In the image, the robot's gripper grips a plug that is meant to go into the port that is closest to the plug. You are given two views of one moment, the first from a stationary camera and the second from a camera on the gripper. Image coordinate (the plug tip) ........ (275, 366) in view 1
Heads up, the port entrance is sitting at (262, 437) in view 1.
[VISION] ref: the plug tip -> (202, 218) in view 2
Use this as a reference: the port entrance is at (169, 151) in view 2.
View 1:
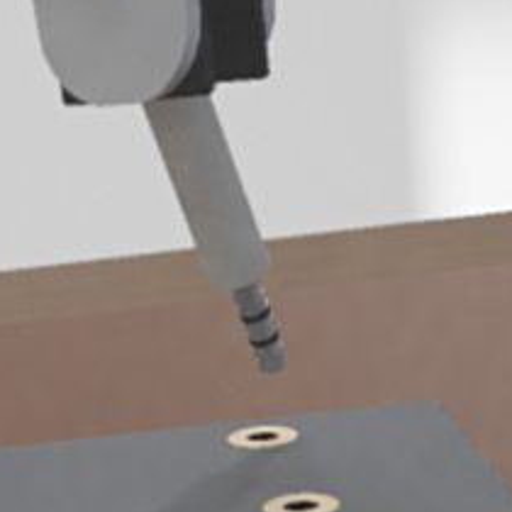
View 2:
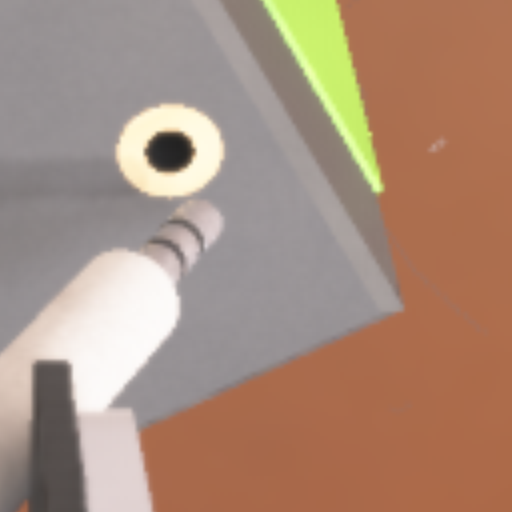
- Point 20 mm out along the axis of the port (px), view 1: (249, 267)
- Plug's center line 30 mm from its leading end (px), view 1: (195, 152)
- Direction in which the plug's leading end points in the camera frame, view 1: [0.35, 0.77, 0.54]
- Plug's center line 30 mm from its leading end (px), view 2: (30, 406)
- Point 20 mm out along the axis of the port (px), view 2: (180, 291)
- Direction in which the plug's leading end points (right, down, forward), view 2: [0.46, -0.42, 0.78]
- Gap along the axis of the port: 7.8 mm
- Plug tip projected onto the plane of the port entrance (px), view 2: (197, 166)
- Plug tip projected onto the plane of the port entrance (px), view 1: (280, 432)

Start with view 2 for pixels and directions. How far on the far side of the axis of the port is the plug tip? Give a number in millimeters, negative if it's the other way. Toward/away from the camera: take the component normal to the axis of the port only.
1.5

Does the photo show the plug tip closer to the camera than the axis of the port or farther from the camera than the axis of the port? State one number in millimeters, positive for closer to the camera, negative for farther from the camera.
-1.5

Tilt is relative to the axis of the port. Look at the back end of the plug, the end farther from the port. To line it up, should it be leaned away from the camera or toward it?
Away

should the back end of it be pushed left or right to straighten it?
right

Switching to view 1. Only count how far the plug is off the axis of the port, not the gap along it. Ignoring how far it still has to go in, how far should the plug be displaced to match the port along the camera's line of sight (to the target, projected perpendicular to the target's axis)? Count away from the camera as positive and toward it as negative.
-1.4 mm

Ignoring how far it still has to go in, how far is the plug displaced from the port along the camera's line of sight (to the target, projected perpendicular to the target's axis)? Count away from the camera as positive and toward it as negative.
+1.4 mm
